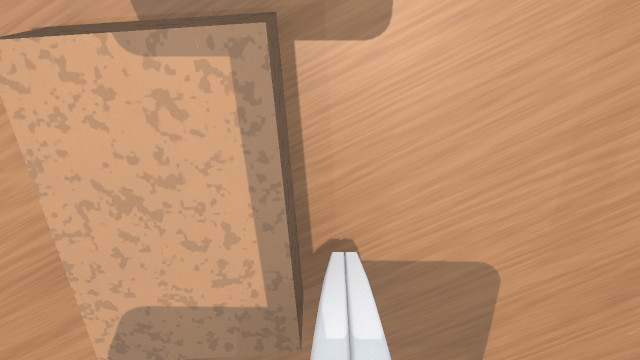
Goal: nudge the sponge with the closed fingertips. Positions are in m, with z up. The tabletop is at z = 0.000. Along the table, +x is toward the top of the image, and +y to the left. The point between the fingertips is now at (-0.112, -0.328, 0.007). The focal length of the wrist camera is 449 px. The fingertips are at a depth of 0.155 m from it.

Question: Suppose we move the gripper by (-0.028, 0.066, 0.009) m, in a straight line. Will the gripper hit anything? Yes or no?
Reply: Yes

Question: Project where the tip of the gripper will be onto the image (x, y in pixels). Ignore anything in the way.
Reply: (155, 342)

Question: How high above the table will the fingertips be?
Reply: 0.016 m

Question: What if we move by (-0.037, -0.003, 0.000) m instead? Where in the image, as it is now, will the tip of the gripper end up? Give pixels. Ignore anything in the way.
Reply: (349, 342)

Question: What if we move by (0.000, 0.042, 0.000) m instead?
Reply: (222, 261)
